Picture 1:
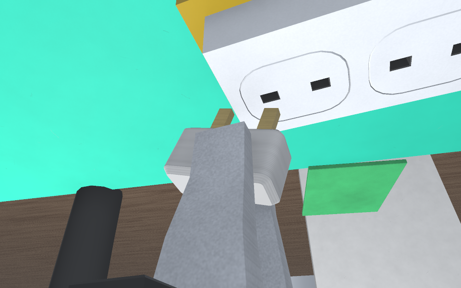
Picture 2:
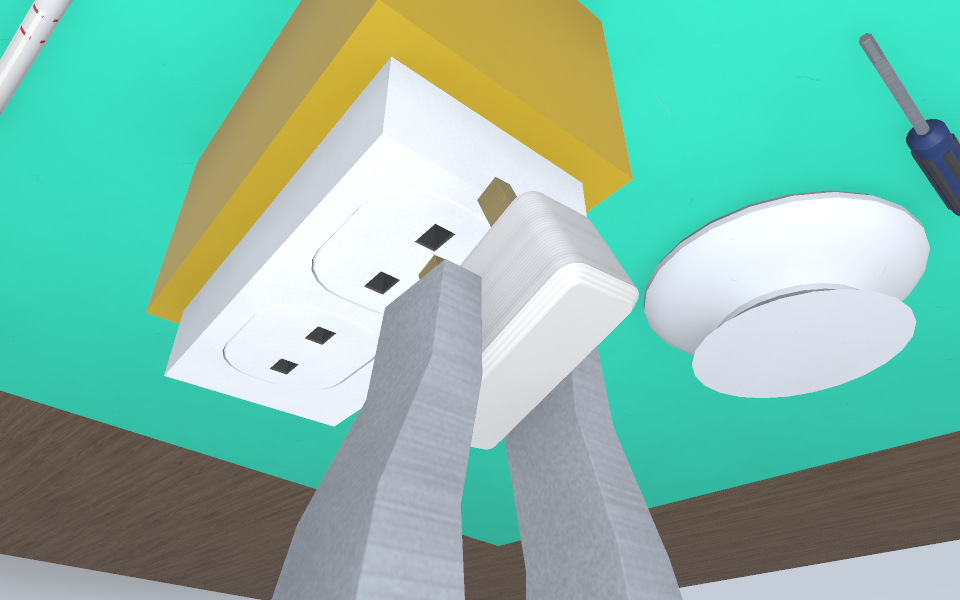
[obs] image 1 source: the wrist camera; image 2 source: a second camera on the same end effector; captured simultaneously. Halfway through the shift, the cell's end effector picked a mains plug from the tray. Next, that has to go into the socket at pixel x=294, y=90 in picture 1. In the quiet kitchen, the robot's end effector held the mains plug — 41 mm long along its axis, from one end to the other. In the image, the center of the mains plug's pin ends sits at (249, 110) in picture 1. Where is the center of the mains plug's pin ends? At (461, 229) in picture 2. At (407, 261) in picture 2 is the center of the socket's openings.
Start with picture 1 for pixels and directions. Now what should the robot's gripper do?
Tilt the mains plug's back end 18.8° right and 3.9° away from the camera, pivoting on its leading end. Move the mains plug 20.7 mm right and 3.9 mm towards the camera. Then push it straight in.
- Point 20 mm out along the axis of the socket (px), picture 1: (301, 127)
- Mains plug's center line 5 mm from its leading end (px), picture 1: (245, 118)
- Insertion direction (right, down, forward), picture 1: [-0.01, -0.82, 0.58]
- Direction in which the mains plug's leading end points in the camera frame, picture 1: [0.32, -0.77, 0.55]
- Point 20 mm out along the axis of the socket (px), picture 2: (402, 332)
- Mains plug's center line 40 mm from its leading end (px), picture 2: (526, 370)
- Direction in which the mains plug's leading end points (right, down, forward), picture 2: [-0.30, -0.68, 0.67]
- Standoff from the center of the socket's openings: 4.5 mm
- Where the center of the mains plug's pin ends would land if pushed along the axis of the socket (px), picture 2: (461, 214)
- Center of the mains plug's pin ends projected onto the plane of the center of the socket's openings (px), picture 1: (248, 103)
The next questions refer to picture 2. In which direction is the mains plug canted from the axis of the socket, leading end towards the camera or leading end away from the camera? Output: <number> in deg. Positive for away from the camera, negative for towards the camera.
10.9
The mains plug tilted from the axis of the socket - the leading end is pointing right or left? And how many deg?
Left, 15.9°
